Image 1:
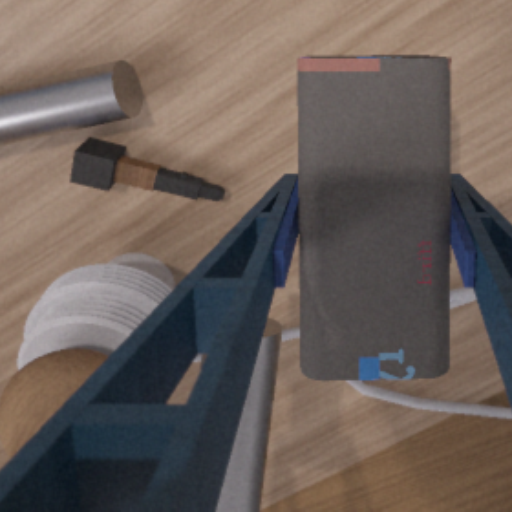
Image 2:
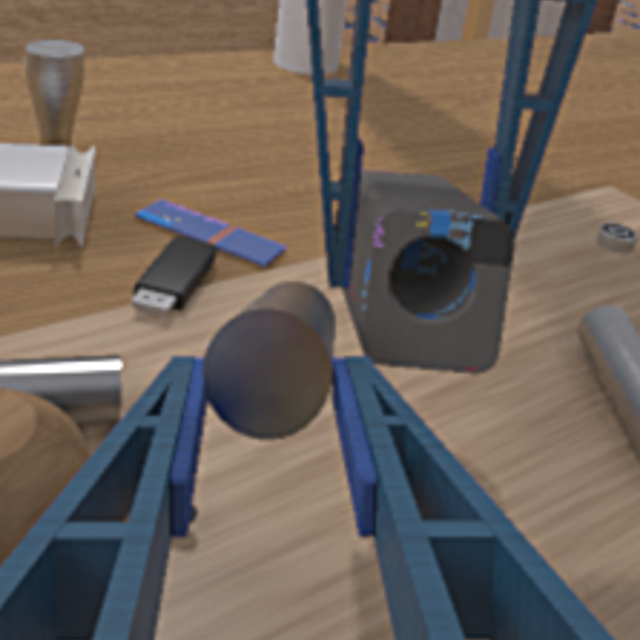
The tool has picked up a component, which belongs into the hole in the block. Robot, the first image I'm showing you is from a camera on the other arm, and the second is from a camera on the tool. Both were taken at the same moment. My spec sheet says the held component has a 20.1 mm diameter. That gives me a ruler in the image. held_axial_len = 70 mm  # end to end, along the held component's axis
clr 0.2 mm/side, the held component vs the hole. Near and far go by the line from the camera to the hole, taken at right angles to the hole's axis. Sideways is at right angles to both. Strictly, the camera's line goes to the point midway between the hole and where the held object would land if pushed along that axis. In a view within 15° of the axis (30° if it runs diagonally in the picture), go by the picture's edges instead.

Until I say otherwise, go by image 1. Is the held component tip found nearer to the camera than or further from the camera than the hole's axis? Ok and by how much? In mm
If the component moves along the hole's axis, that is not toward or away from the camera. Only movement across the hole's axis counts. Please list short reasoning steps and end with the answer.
Image 1: tip at [245, 325], hole at [367, 340]
Image 2: tip at [293, 323], hole at [433, 279]
Let g be the gap along the axis, d the offset away from image 1's camera, and s the offset to the right in image 1
s ≈ -30.9 mm
In image 1 it looks -3.7 mm out along the axis: 0.87 g - 0.48 d - 0.06 s = -3.7
In image 2 it looks -10.4 mm out along the axis: 0.33 g + 0.64 d + 0.69 s = -10.4
Solving: g = 2.4 mm, d = 15.8 mm
Final answer: Further, 15.8 mm

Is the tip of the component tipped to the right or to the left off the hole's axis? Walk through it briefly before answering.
Tip at [245, 325]
30 mm back along its center line: [228, 447]
If it were straight, that would be at [246, 434]
The difference has a component of 15.7 px to the left
At about 3.89 px/mm, that's 15.7 / 3.89 = 4.0 mm
Its tail end leans asin(4.0 / 30) = 8° that way, so its tip points to the right
Final answer: Right

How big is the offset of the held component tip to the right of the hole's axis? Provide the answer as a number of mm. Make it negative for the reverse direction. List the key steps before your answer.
Tip at [245, 325], hole at [367, 340]
Gap along the axis ≈ 2.5 mm
Pushed straight in, it lands at [245, 316]
Its miss has a component of 122.2 px to the left
Scale that way ≈ 3.96 px/mm
Offset = 122.2 / 3.96 = 30.9 mm
Final answer: -30.9

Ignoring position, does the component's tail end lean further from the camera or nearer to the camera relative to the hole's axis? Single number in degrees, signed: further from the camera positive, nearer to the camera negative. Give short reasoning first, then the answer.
Tip at [245, 325]
30 mm back along its center line: [228, 447]
If it were straight, that would be at [246, 434]
The difference has a component of 15.8 px nearer to the camera
At about 2.77 px/mm, that's 15.8 / 2.77 = 5.7 mm
Its tail end leans asin(5.7 / 30) = 11° that way, so its tip points further from the camera
Final answer: -11
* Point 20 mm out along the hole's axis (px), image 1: [367, 419]
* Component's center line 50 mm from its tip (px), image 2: [276, 354]
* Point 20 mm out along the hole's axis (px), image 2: [452, 304]
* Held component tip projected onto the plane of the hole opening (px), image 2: [293, 320]
